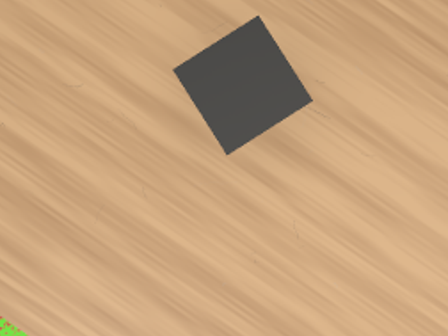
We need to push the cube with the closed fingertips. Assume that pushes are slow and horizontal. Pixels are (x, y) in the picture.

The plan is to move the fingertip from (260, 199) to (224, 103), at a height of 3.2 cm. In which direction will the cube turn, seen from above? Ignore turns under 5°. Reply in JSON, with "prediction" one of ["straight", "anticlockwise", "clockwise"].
{"prediction": "clockwise"}
